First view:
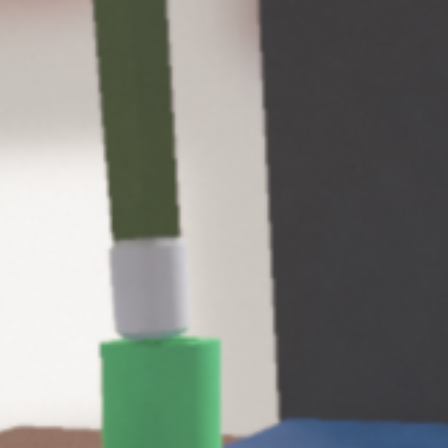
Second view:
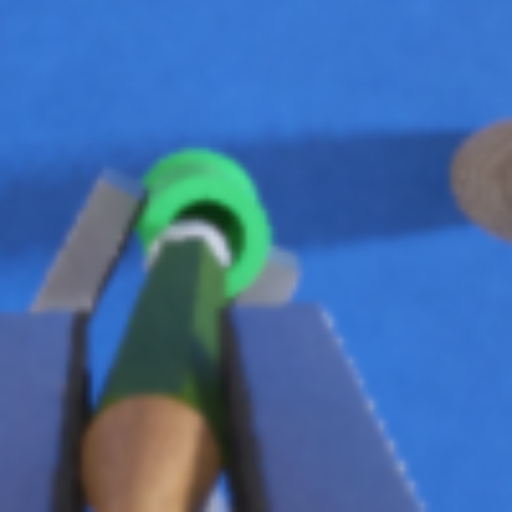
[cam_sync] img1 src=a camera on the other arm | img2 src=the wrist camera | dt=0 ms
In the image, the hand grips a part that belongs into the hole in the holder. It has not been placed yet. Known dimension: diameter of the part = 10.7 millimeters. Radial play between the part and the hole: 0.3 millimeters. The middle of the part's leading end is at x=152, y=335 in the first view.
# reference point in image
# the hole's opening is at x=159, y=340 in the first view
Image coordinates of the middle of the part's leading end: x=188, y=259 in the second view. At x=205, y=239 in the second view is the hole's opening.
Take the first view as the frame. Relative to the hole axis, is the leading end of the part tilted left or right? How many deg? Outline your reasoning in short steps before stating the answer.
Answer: Leading end at x=152, y=335
30 mm back along its center line: x=136, y=103
If it were straight, that would be at x=147, y=104
The difference has a component of 10.7 px left
At about 7.71 px/mm, that's 10.7 / 7.71 = 1.4 mm
Its tail end leans asin(1.4 / 30) = 3° that way, so its leading end points right
So: right, 3°

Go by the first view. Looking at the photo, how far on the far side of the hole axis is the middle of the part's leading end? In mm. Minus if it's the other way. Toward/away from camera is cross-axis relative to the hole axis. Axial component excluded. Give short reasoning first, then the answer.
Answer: Leading end at x=152, y=335, hole at x=159, y=340
Gap along the axis ≈ 0.9 mm
Pushed straight in, it lands at x=152, y=342
Its miss has a component of 1.8 px to the near side
Scale that way ≈ 0.51 px/mm
Offset = 1.8 / 0.51 = 3.5 mm
So: -3.5
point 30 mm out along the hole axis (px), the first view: x=155, y=117
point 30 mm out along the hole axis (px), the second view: x=216, y=266
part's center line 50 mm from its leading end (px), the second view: x=177, y=320
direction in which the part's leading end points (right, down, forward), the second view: [0.08, -0.12, 0.99]
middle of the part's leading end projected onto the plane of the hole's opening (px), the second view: x=188, y=258
